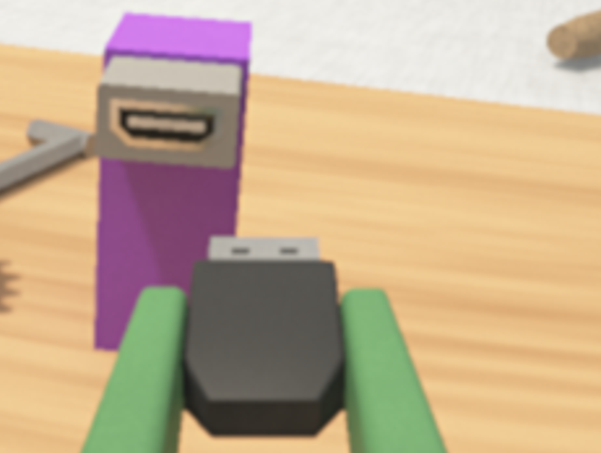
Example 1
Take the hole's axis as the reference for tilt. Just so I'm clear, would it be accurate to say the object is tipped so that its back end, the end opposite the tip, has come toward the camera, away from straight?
No
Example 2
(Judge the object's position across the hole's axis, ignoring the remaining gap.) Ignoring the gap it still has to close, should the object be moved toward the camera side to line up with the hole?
Yes
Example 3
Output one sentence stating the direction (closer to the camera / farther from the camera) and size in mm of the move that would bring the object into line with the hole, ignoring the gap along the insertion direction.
Move it 8.4 mm closer to the camera.
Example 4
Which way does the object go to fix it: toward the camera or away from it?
Toward the camera, 8.4 mm.
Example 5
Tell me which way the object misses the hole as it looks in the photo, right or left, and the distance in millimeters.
Right, 15.7 millimeters
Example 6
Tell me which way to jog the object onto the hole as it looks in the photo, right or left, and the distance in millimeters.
Left, 15.7 millimeters
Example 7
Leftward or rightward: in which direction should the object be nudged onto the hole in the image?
Leftward
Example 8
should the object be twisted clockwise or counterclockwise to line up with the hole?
clockwise
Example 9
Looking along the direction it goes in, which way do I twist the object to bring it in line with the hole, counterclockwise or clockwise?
Twist it 5° clockwise.
